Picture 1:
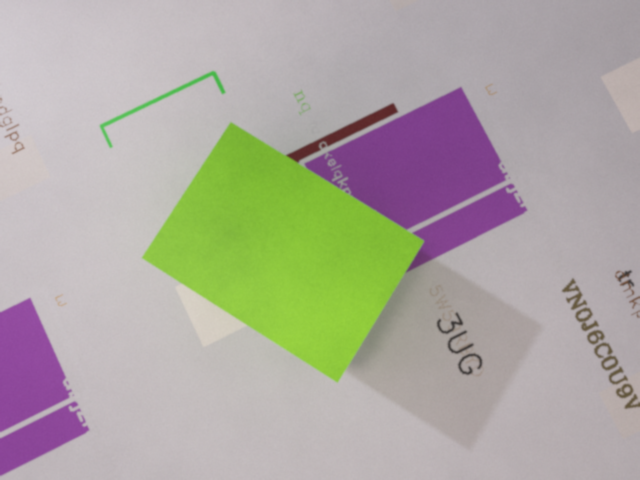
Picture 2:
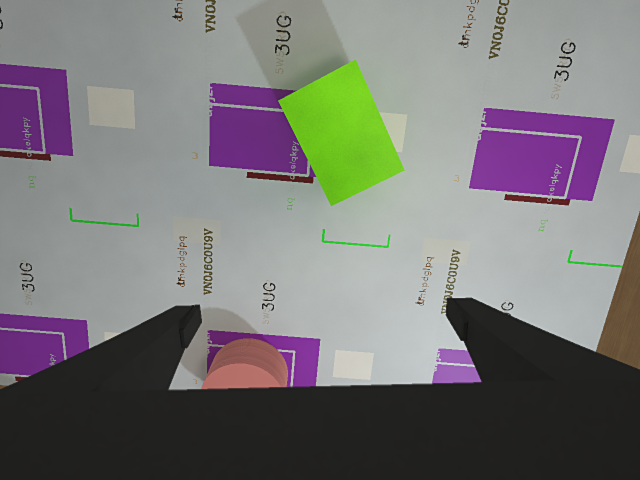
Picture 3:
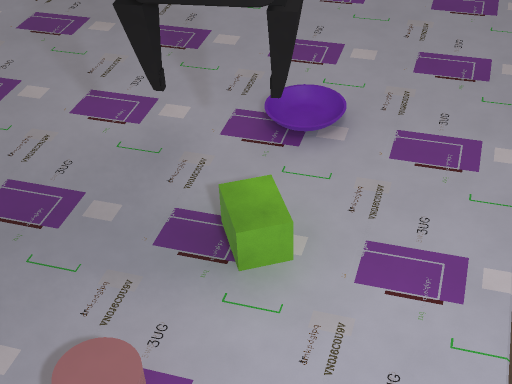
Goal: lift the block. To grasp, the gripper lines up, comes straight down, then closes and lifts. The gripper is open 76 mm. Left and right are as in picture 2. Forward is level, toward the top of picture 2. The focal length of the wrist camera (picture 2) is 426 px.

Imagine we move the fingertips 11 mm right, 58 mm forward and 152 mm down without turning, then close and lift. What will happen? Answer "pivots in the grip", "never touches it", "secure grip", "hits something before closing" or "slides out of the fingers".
secure grip

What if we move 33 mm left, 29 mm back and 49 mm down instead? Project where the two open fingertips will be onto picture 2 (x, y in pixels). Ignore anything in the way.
(162, 321) and (334, 317)
